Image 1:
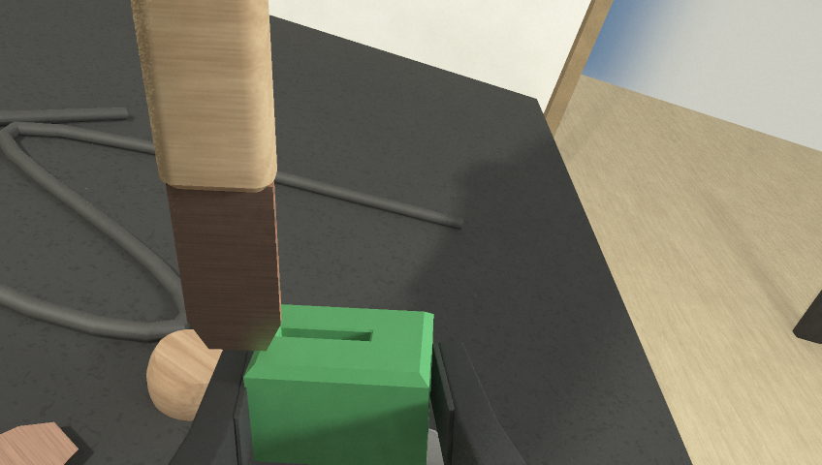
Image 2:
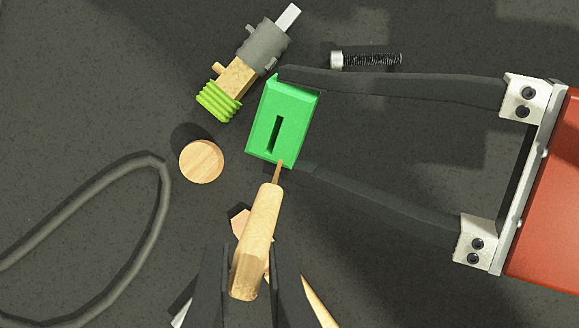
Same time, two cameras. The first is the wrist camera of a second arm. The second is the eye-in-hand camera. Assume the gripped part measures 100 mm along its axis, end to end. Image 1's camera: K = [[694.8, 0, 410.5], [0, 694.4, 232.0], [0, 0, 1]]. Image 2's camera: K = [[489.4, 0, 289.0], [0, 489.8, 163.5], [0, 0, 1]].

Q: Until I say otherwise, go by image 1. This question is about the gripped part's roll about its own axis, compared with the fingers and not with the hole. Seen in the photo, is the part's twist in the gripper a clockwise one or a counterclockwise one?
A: It's a clockwise twist.
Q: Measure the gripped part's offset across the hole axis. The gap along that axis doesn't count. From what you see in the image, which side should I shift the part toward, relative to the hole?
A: The right
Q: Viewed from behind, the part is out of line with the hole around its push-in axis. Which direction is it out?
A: Counterclockwise
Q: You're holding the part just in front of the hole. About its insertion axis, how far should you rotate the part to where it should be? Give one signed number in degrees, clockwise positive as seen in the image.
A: +5°
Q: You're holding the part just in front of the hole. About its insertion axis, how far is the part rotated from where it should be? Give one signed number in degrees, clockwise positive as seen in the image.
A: -5°
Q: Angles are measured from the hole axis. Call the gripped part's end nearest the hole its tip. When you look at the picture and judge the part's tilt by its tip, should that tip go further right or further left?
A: The tip should go further right.
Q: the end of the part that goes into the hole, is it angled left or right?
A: left
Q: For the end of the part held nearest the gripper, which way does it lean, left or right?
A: right
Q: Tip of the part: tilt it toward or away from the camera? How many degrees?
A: Toward, 5°
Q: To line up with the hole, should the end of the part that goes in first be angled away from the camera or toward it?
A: toward
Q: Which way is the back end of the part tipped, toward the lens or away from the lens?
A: Toward the lens
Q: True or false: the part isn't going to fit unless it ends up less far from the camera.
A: False
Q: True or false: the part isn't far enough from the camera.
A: True
